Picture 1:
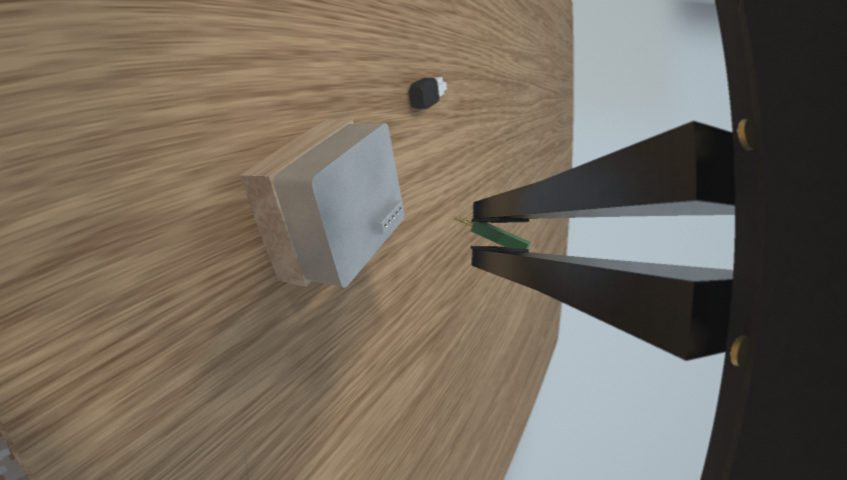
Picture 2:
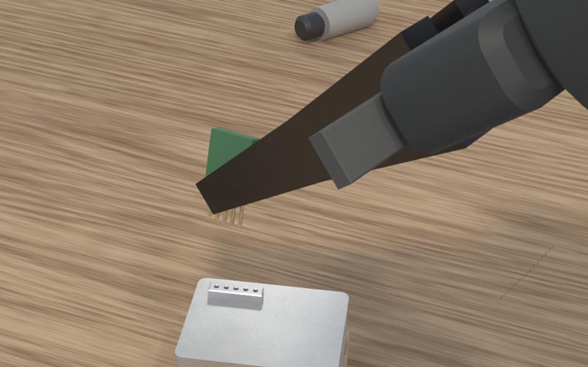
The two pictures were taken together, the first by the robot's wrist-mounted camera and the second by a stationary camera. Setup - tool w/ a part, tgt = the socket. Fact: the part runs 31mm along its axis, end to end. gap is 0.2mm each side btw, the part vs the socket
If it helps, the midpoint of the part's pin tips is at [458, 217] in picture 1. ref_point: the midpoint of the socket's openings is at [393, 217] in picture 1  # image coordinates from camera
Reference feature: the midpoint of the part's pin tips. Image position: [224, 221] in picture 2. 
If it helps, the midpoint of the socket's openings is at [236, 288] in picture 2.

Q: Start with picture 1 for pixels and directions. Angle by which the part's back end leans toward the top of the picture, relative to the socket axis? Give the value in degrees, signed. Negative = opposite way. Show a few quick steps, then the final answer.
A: Tip at [458, 217]
30 mm back along its center line: [525, 247]
If it were straight, that would be at [530, 225]
The difference has a component of 23.1 px toward the bottom of the picture
At about 2.56 px/mm, that's 23.1 / 2.56 = 9.0 mm
Its back end leans asin(9.0 / 30) = 17° that way, so its tip points toward the top of the picture
=> -17
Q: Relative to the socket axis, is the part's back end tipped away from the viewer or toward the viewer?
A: away
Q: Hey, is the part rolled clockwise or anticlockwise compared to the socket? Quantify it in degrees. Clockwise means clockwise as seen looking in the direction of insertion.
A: 33 degrees clockwise
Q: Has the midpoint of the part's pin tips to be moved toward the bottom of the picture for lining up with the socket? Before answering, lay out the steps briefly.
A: Tip at [458, 217], socket at [393, 217]
Gap along the axis ≈ 27.8 mm
Pushed straight in, it lands at [398, 211]
Its miss has a component of 5.9 px toward the top of the picture
Scale that way ≈ 2.33 px/mm
Offset = 5.9 / 2.33 = 2.5 mm
=> yes
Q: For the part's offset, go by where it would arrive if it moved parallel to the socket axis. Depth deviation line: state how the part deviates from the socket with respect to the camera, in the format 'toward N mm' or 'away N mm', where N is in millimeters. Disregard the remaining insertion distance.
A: away 3.7 mm
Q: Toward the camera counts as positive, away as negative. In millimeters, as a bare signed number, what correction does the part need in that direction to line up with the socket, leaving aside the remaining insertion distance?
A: 3.7
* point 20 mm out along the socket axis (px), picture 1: [436, 221]
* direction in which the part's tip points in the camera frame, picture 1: [-0.88, -0.40, 0.26]
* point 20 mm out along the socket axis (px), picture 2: [237, 241]
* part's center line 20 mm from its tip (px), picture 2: [231, 164]
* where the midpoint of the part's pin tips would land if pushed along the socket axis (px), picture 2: [223, 287]
